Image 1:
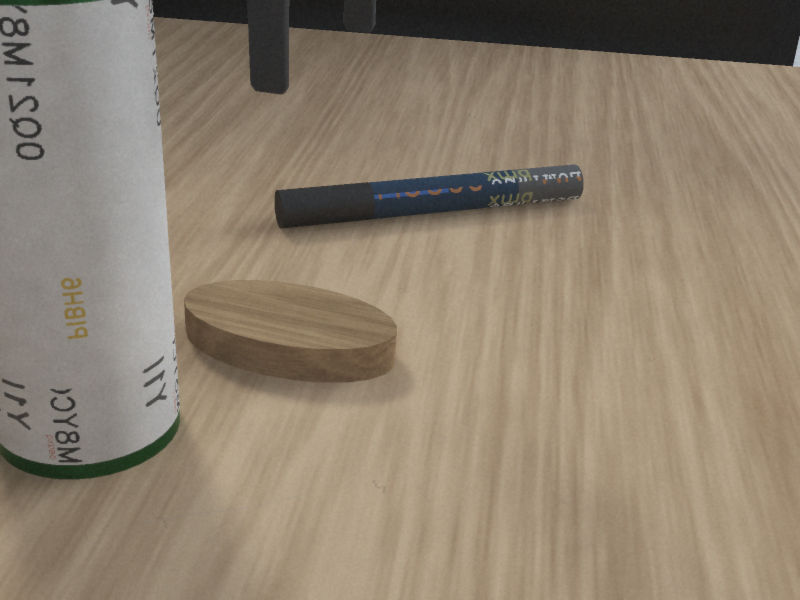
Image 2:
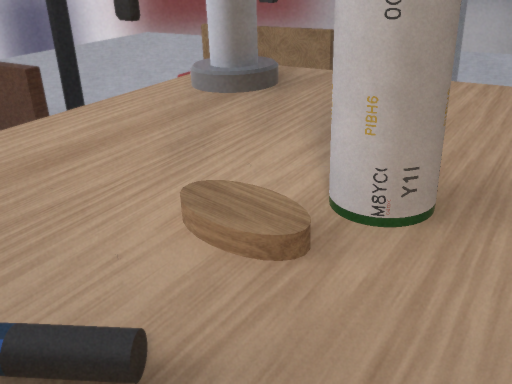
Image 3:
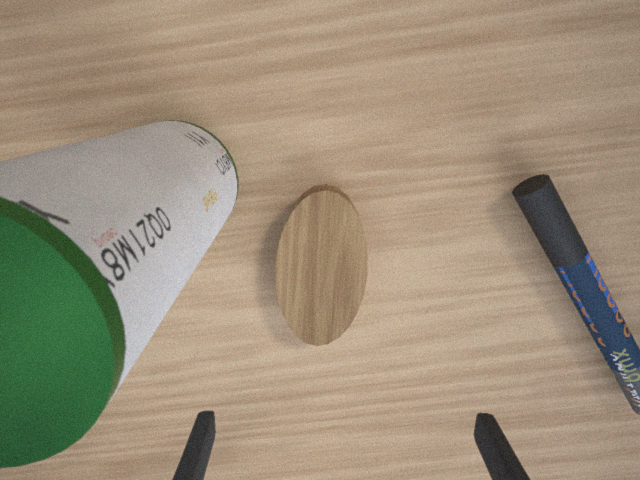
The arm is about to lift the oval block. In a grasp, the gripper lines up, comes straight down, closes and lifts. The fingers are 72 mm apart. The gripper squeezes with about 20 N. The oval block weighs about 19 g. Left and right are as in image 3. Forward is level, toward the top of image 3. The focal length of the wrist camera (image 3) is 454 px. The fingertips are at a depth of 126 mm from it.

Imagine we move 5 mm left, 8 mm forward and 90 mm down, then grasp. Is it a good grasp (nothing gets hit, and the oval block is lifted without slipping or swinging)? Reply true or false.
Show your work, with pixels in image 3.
Open fingertips: (242, 268) and (399, 270)
Their height above the table: 9 mm
Way in: clear.
The fingers overlap it by 4 mm from their tips.
Width at the pads: 41 mm
Once gripped, the pads press on it head-on.
Weight: about 19 g
Center of mass: (321, 267), 0 mm horizontally from the middle of where it's gripped
The pads can hold that.
Answer: true

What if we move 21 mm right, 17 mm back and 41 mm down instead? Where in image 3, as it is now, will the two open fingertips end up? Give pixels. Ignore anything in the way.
(296, 380) and (488, 382)

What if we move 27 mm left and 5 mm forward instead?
(114, 409) and (378, 411)

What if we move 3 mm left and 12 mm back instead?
(206, 458) and (458, 459)

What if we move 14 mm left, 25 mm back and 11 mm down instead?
(183, 461) and (410, 462)
